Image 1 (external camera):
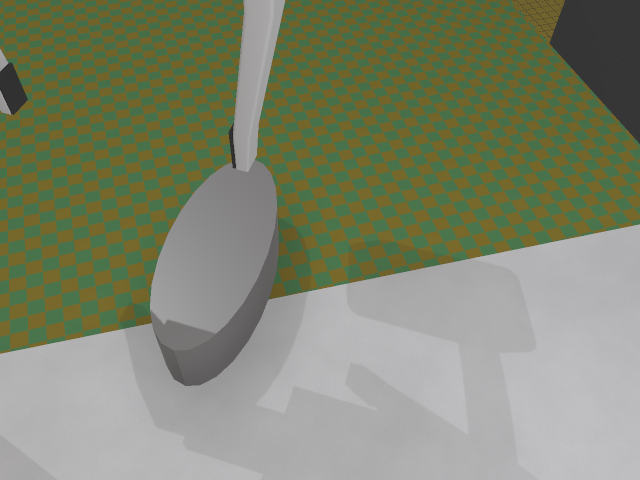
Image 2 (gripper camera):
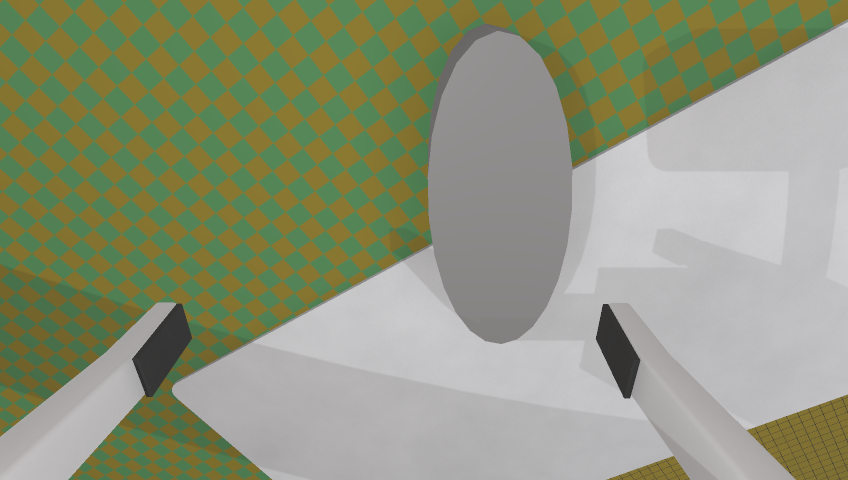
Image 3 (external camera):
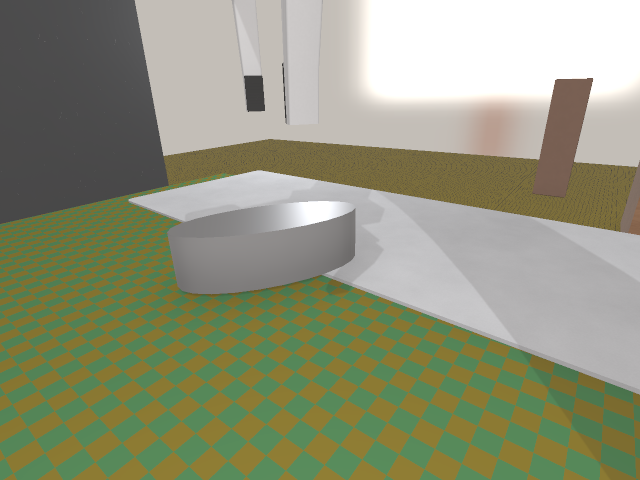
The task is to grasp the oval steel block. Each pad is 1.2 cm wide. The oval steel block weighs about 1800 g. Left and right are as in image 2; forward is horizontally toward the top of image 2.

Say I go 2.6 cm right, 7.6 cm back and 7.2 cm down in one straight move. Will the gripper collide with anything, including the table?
No.
